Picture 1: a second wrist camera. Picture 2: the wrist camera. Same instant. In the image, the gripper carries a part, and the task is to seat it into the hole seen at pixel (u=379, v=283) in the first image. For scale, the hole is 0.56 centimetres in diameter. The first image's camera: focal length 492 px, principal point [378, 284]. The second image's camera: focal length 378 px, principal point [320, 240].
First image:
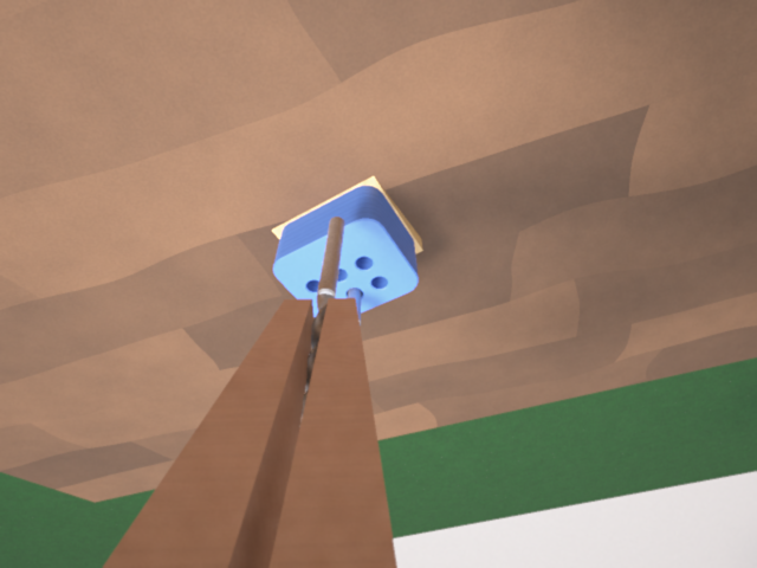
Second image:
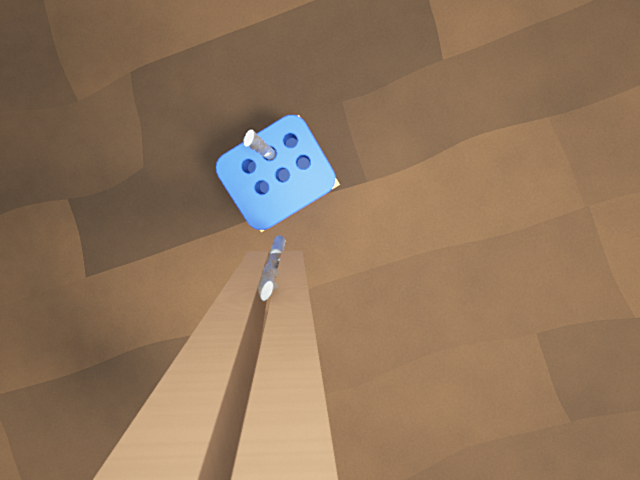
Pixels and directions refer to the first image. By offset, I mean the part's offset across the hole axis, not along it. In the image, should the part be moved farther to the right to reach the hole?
Yes

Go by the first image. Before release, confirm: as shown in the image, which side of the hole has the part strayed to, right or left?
Left

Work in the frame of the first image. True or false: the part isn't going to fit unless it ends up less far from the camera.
False

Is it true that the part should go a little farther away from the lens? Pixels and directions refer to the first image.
Yes

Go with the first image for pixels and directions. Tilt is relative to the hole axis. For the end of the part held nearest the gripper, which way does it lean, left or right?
left

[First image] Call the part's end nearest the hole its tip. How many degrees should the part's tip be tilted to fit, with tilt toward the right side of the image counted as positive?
-2°
